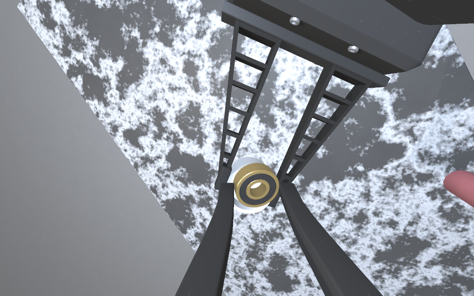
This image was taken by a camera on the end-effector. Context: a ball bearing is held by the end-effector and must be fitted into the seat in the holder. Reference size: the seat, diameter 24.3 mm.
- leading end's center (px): (254, 181)
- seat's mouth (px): (249, 196)
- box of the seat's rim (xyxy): [230, 180, 268, 211]
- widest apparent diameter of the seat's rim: 38 px
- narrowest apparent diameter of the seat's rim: 30 px
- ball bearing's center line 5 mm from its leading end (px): (256, 186)
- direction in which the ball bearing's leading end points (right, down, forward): [-0.18, -0.42, 0.89]
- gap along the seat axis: 10.4 mm
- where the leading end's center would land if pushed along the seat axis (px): (252, 171)
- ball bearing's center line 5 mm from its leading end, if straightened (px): (254, 186)
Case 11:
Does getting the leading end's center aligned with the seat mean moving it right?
no
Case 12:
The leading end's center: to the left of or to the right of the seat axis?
right
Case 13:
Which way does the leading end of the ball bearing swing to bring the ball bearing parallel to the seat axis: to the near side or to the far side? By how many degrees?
far side, 2°
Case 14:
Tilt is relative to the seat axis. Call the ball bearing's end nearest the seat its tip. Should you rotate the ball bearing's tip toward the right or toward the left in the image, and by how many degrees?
Toward the right, 10°
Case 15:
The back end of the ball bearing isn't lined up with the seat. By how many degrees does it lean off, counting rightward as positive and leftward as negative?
+10°
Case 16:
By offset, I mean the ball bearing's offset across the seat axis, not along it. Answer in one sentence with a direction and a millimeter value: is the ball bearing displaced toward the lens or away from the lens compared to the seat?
It is displaced 18.0 mm toward the lens.
